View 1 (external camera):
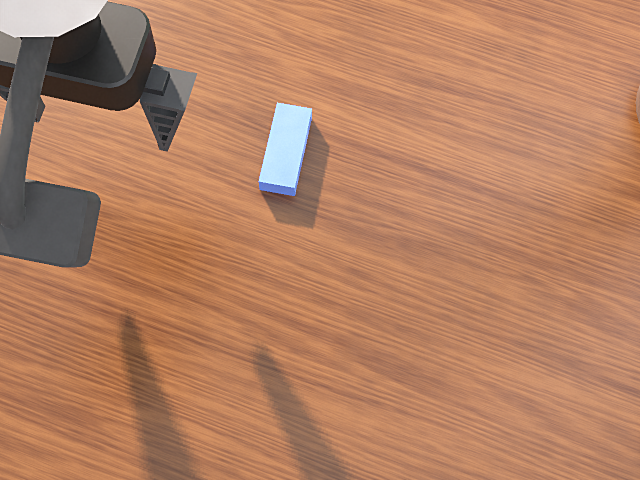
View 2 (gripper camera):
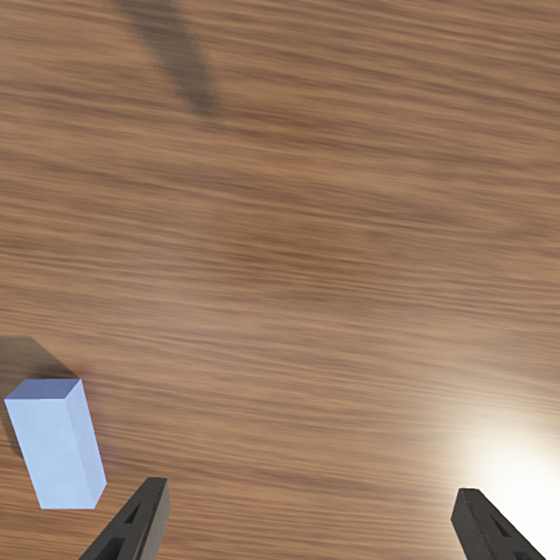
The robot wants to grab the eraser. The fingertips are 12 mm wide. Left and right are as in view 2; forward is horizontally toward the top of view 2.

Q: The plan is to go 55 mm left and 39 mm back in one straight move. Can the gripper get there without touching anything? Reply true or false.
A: true
